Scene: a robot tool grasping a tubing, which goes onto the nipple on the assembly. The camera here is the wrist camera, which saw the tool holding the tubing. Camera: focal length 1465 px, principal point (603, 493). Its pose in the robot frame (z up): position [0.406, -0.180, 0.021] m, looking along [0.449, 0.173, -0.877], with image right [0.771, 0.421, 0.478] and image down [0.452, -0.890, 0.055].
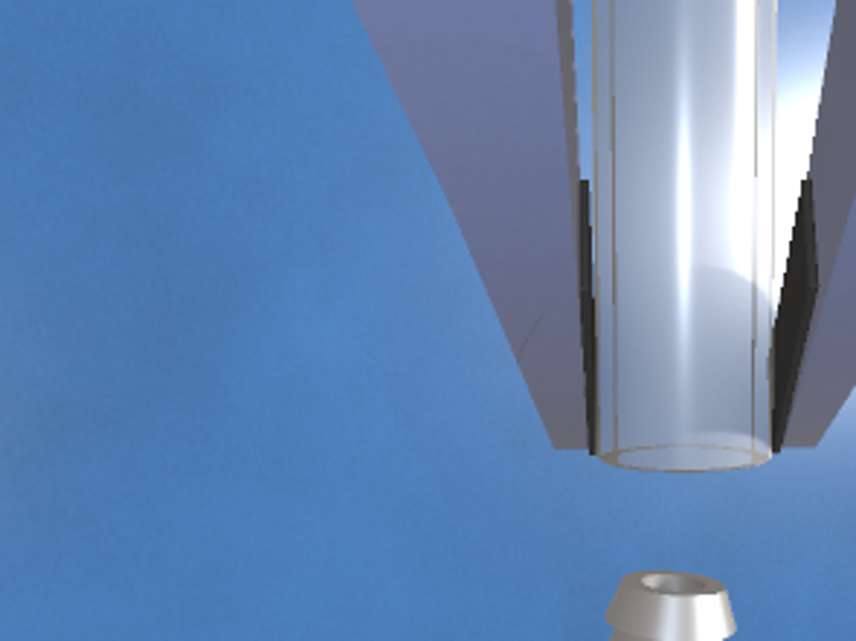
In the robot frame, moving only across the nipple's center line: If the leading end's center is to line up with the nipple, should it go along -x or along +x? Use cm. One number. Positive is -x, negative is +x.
-0.01

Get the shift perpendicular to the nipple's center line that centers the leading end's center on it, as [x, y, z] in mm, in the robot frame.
[0.1, 0.0, 0.0]

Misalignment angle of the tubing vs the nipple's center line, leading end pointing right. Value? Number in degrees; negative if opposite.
5

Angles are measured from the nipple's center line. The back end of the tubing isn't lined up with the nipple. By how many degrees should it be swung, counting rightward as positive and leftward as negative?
+5°

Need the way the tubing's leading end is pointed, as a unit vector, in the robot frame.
[0.54, -0.84, -0.10]

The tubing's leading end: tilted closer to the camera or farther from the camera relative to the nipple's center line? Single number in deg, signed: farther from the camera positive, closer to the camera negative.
1

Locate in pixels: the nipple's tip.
(673, 582)

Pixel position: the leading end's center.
(684, 457)

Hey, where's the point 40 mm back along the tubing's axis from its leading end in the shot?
(683, 27)

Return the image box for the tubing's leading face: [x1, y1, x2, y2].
[597, 444, 772, 473]

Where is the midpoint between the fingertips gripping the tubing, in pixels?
(683, 407)

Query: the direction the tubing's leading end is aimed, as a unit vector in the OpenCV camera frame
[0.01, 0.98, 0.19]

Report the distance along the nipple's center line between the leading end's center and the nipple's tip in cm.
1.25 cm

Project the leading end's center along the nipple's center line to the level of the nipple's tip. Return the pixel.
(673, 583)
